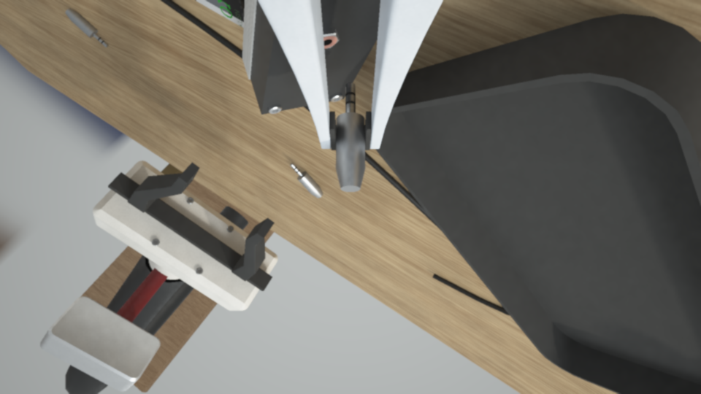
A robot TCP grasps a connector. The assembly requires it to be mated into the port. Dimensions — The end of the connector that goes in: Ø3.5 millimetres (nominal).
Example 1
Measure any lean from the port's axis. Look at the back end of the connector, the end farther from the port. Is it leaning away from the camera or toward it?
Toward it
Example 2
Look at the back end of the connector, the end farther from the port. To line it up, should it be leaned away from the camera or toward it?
Away
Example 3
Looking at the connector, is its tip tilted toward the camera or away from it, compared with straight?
away
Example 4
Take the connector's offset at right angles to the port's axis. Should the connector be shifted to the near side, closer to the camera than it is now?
Yes
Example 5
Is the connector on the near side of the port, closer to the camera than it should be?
No
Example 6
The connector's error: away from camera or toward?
Away from the camera.
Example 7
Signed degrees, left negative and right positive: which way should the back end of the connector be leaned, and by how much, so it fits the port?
+16.4°
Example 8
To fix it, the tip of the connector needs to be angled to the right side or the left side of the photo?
It needs to be angled to the left side.
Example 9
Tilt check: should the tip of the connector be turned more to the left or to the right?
left
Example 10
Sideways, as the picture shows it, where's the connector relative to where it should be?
Too far right
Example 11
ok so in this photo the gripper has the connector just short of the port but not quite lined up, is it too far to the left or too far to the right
too far to the right
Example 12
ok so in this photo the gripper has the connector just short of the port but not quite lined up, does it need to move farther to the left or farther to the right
farther to the left
